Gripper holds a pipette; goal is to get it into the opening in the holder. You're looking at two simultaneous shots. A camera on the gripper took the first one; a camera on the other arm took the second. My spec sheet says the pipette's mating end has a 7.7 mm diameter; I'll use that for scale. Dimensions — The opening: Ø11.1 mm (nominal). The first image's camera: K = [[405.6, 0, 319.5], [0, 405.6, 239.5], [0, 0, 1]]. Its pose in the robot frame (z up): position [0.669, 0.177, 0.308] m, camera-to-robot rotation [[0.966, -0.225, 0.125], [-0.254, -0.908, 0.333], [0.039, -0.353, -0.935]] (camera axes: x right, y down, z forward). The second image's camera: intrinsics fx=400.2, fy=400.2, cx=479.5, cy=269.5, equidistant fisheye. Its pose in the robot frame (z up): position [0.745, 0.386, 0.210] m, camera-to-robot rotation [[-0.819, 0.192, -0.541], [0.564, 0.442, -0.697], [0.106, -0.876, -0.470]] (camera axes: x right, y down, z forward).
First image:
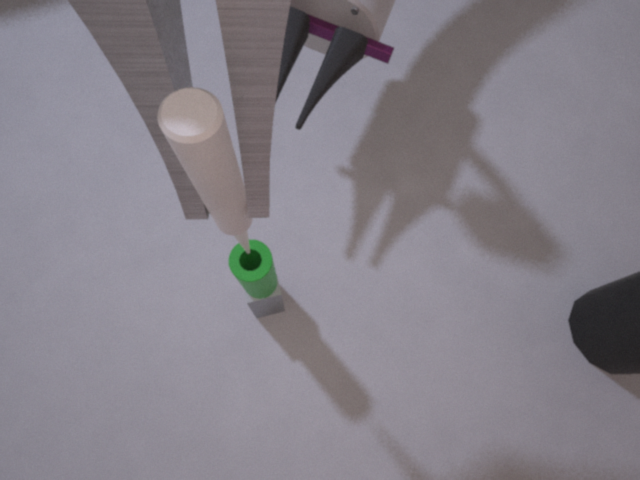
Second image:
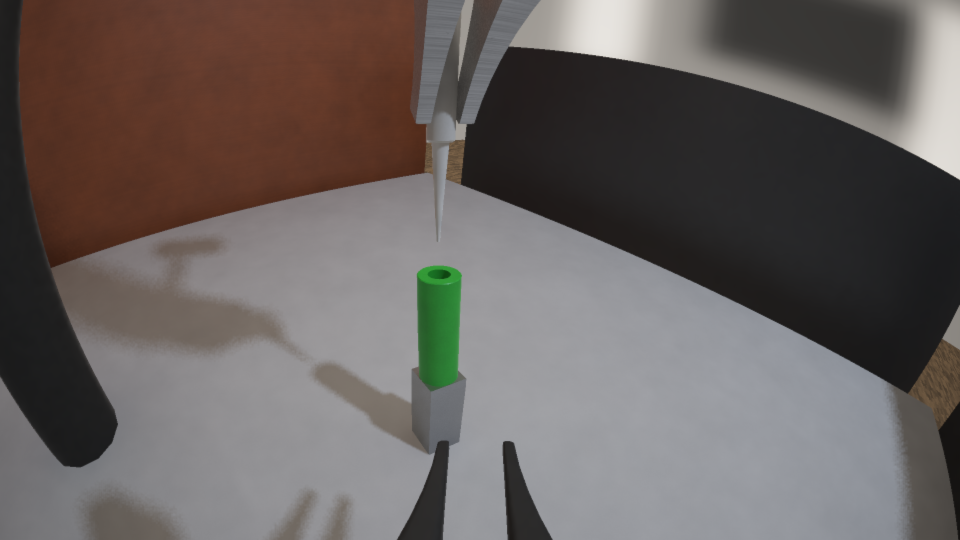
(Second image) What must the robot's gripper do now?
It's lined up and straight, so push it straight in.
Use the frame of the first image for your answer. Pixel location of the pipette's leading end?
(248, 251)
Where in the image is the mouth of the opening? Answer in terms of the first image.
(250, 260)
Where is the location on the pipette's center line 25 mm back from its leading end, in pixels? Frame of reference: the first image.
(241, 236)
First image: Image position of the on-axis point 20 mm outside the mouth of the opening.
(245, 249)
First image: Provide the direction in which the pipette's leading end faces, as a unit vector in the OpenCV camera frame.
[-0.07, 0.27, 0.96]
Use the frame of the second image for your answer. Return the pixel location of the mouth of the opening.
(439, 274)
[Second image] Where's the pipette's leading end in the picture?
(438, 241)
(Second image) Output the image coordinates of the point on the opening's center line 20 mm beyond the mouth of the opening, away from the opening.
(440, 234)
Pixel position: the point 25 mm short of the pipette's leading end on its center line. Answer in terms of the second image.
(439, 188)
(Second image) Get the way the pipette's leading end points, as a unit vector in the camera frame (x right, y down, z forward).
[-0.05, 0.91, 0.41]
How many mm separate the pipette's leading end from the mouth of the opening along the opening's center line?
17 mm
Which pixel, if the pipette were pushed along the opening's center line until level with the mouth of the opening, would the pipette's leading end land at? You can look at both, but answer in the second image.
(437, 274)
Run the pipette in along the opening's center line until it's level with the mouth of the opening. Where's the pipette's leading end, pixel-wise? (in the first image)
(252, 260)
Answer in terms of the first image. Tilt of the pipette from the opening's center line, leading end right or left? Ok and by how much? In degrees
0 degrees
